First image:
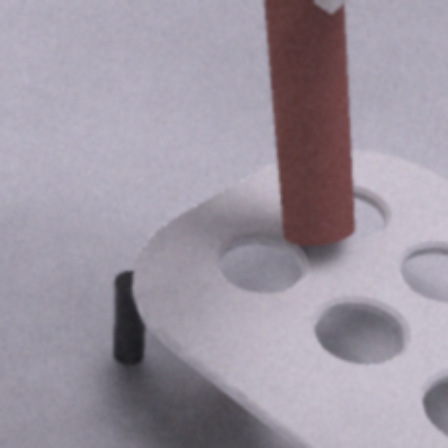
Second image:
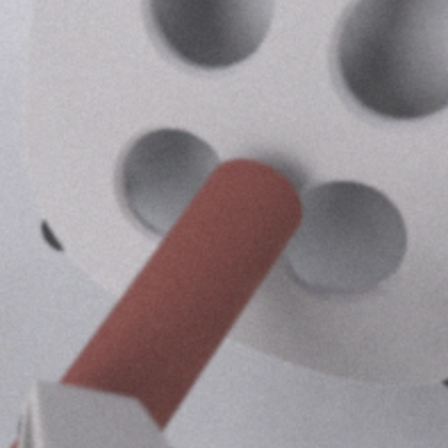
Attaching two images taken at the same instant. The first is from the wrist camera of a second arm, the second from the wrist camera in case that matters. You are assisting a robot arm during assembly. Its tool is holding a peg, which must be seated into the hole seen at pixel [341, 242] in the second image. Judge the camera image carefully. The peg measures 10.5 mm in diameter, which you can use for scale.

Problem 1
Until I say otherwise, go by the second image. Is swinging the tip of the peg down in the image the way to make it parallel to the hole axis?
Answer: yes
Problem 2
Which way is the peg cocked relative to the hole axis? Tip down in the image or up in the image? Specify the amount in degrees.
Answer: 20.7° up
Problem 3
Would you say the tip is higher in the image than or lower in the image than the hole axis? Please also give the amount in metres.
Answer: 0.0035 m higher
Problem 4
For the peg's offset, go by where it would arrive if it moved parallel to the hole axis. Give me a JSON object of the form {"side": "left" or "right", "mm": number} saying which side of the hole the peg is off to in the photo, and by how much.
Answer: {"side": "left", "mm": 9.0}
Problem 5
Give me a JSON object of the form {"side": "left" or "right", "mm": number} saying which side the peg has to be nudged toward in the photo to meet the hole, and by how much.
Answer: {"side": "right", "mm": 9.0}
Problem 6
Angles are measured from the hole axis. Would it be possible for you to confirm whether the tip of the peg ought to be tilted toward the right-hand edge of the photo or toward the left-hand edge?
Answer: It ought to be tilted toward the left-hand edge.
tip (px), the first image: (319, 232)
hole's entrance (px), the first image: (261, 261)
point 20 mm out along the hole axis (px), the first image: (280, 143)
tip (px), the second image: (254, 200)
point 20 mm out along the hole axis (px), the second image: (284, 334)
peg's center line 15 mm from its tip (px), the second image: (183, 302)
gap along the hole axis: 0.0021 m
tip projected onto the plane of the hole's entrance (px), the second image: (261, 192)
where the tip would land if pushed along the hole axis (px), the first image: (316, 244)
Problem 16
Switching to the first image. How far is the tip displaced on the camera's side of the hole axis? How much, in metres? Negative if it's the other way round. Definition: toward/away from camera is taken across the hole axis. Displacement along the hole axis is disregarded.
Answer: -0.0061
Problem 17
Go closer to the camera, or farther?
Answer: Closer.
